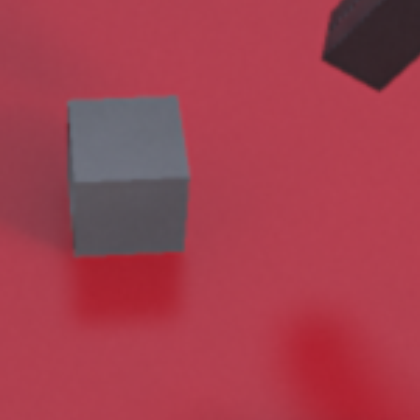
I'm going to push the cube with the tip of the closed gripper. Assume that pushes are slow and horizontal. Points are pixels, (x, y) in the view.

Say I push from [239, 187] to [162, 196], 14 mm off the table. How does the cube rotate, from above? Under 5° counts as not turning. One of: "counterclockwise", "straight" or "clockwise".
clockwise
